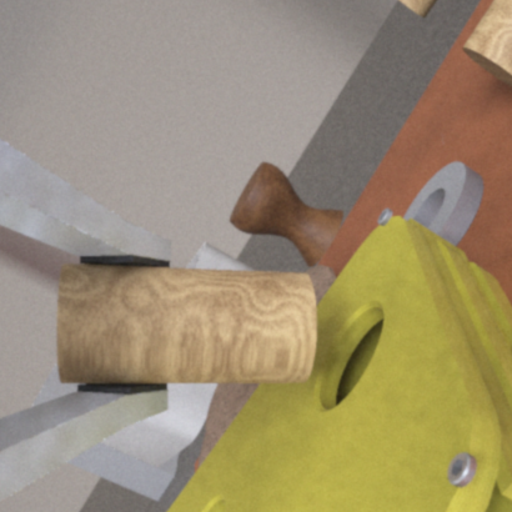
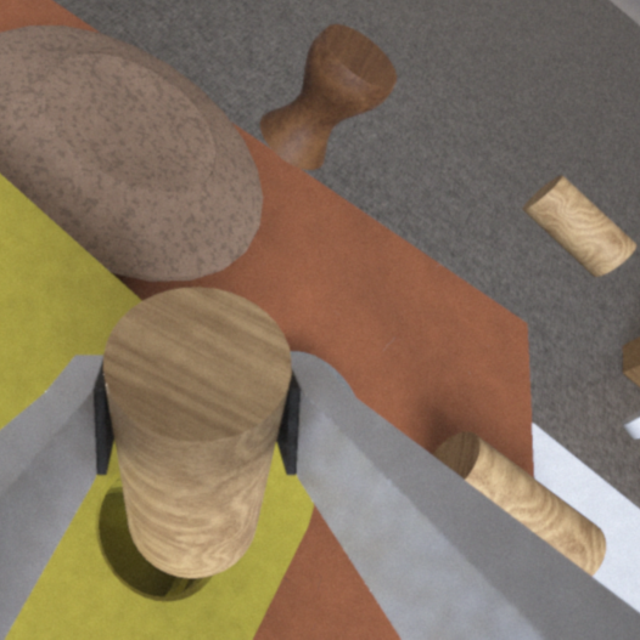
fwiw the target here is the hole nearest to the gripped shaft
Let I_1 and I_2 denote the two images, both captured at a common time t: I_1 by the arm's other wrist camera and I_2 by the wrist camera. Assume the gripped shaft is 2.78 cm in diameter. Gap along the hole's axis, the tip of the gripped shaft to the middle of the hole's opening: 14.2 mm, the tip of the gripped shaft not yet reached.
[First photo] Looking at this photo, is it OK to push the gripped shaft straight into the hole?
Not yet. Tilt the gripped shaft's rear end 27° up in the image, pivoting on its tip. Shift the gripped shaft 0.8 mm down in the image. Then slide it straight in.
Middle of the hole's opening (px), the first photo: [347, 355]
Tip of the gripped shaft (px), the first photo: [302, 327]
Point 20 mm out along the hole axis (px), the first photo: [281, 319]
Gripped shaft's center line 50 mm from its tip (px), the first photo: [95, 324]
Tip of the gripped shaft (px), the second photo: [192, 511]
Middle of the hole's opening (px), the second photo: [161, 526]
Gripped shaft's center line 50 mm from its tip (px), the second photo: [196, 384]
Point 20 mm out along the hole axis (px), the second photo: [202, 500]
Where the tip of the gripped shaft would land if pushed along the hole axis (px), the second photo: [164, 529]
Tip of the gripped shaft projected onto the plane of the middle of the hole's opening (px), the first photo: [349, 353]
